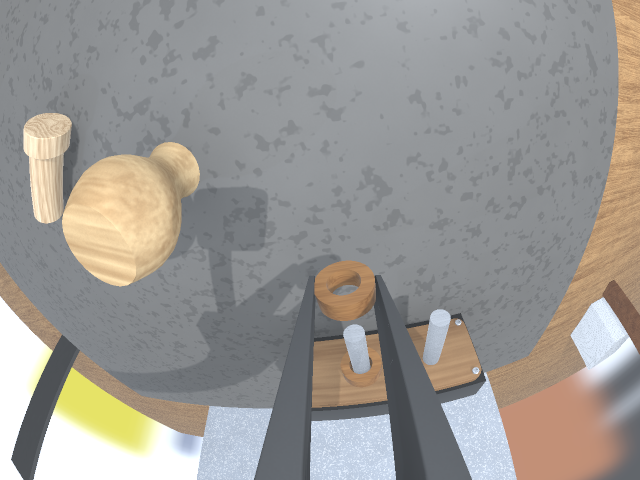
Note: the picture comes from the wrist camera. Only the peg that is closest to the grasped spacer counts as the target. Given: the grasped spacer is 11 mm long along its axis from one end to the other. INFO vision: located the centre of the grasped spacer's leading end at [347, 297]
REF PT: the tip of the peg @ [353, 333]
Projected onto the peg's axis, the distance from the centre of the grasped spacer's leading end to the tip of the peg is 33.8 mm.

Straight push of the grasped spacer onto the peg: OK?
Yes. It's lined up and straight, so guide it straight on.
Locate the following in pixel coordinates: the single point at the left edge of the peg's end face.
[343, 335]
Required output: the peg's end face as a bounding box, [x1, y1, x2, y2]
[343, 324, 364, 342]
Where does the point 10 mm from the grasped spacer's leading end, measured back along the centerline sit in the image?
[343, 283]
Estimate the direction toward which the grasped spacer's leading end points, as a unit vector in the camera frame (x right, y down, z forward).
[0.20, 0.79, 0.58]
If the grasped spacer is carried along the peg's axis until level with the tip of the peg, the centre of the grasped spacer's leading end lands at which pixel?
[355, 332]
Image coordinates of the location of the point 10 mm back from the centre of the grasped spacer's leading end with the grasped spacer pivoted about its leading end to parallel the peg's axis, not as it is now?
[344, 283]
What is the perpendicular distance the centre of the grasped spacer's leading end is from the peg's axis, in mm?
0.7
